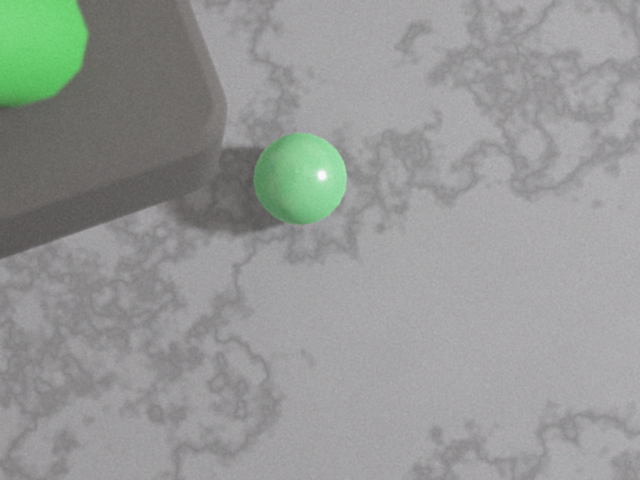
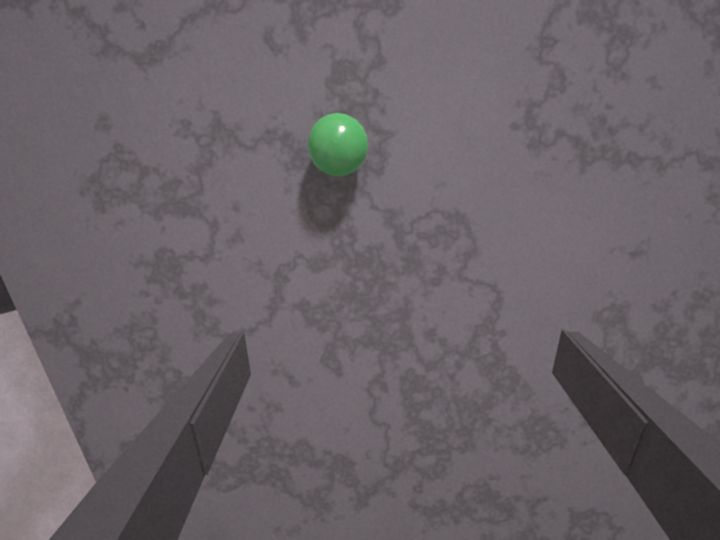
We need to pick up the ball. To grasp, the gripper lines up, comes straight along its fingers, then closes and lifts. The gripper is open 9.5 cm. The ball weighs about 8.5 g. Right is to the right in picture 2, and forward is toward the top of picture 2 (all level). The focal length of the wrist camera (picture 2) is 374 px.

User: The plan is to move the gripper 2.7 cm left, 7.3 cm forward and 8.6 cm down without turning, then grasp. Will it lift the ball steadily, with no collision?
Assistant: Yes.
